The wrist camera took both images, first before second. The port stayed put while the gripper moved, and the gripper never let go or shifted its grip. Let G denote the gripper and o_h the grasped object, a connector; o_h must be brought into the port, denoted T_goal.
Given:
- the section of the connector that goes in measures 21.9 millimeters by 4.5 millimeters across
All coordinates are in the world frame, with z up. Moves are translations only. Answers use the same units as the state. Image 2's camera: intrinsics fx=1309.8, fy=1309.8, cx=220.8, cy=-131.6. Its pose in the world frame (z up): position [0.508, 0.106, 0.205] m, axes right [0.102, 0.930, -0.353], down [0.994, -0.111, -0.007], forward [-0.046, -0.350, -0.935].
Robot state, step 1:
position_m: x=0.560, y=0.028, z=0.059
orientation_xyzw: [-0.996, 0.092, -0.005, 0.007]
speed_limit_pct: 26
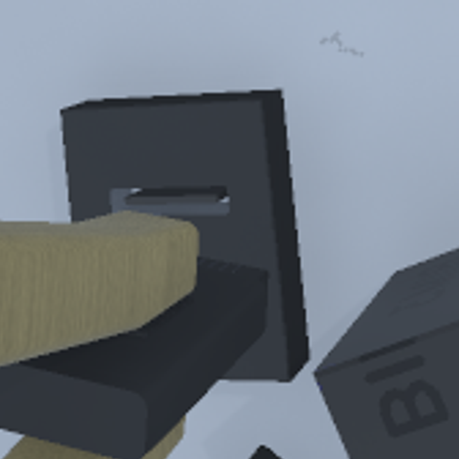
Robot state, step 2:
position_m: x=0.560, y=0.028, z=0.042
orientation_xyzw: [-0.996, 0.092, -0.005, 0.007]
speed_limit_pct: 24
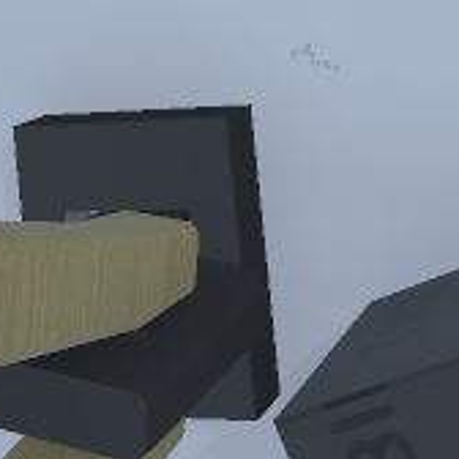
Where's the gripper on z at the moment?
0.042 m
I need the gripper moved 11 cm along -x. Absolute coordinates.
x=0.450, y=0.028, z=0.042
